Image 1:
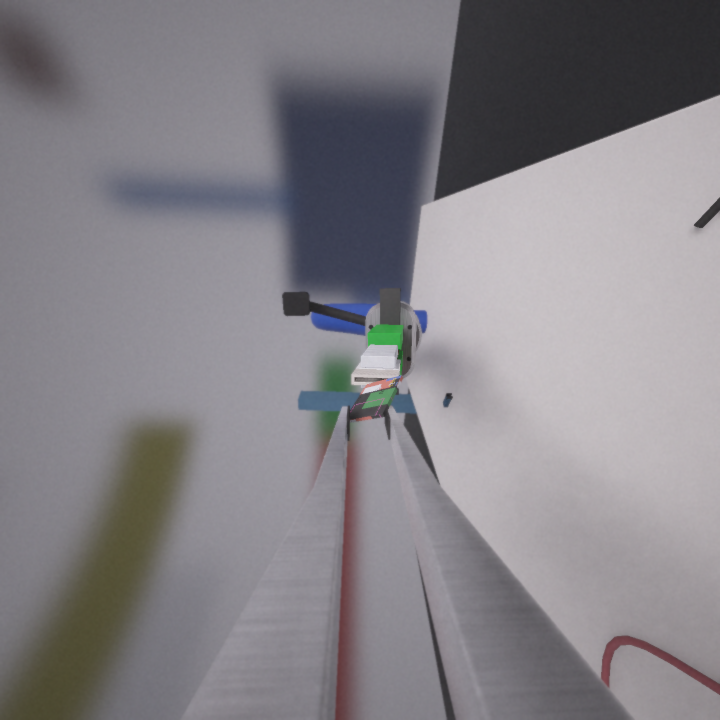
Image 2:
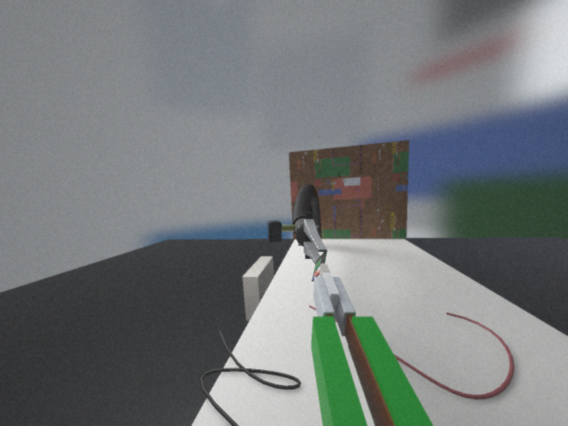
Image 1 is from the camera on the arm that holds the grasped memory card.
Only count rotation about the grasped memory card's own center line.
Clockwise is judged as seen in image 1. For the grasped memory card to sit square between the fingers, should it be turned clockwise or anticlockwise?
Clockwise
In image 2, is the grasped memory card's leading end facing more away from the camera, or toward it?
Toward
